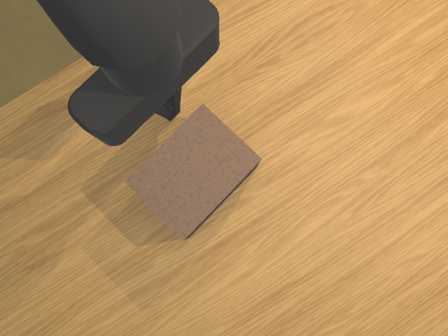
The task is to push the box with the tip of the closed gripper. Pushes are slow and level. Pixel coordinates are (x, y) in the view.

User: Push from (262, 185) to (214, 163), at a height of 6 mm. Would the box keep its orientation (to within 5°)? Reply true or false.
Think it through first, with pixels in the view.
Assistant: In the view, it goes mostly left.
The center of mass is at (195, 174).
The push's line passes above the center of mass.
Pushing left, above the center of mass, turns it counterclockwise.
Answer: false
